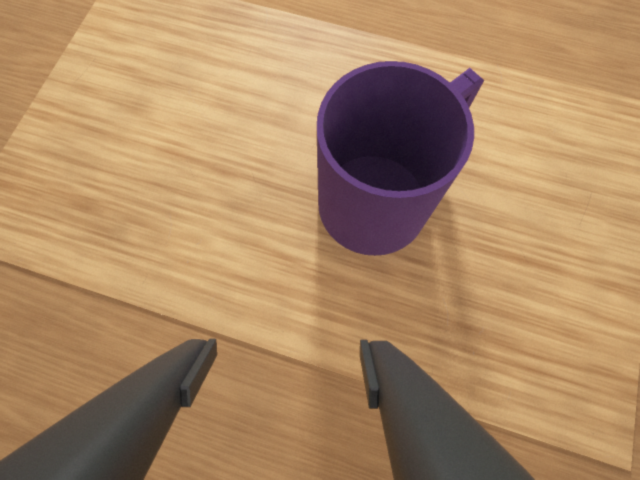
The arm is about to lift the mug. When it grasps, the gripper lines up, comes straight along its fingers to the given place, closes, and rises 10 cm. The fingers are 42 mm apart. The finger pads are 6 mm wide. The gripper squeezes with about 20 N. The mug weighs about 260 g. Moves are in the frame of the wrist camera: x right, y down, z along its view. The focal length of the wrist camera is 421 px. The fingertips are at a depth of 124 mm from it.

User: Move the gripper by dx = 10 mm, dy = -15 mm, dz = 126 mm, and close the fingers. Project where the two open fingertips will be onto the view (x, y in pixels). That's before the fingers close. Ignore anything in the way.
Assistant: (285, 267) and (356, 268)

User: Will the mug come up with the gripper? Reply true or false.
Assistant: false
